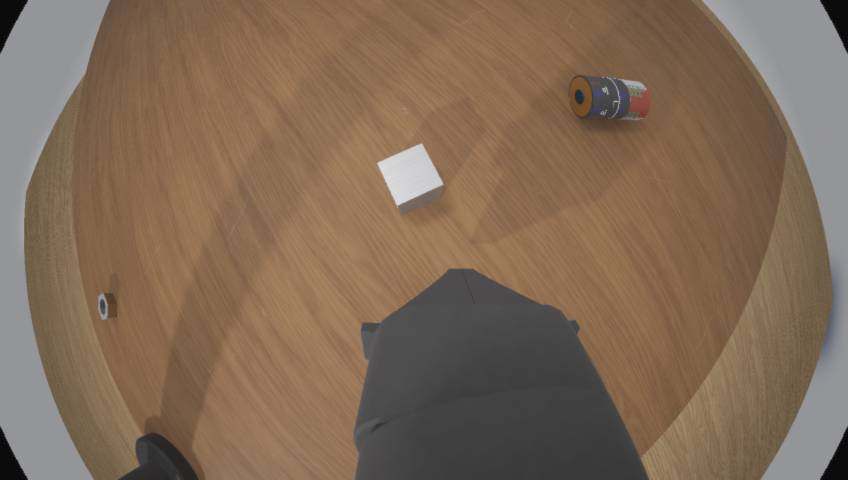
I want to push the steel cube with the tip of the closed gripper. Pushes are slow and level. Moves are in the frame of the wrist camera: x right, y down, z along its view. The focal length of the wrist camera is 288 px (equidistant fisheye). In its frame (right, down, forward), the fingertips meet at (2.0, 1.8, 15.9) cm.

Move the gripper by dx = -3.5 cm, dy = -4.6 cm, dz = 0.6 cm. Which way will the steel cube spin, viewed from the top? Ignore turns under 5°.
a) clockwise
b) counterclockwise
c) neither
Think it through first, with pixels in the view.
The push goes from (460, 272) to (398, 191).
In the view, it goes mostly up.
The center of mass is at (411, 181).
The push's line passes left of the center of mass.
Pushing up, left of the center of mass, turns it clockwise.
Answer: a
